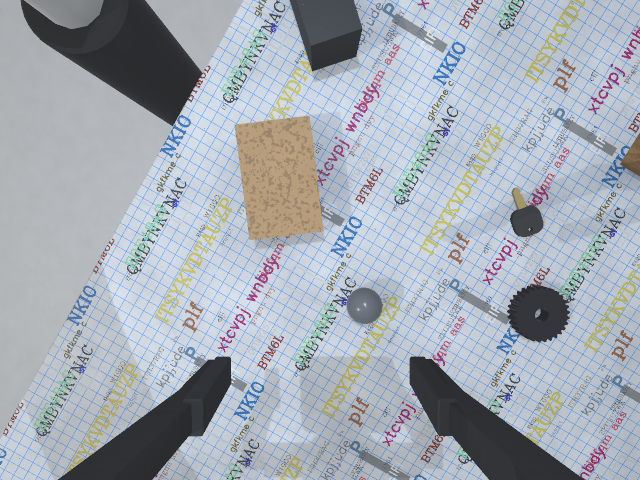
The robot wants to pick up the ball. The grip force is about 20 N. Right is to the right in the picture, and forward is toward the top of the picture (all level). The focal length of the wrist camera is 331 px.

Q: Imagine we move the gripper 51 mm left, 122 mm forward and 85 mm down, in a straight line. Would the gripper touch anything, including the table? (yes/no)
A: no

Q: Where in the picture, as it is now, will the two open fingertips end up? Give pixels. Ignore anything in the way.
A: (188, 144) and (305, 144)
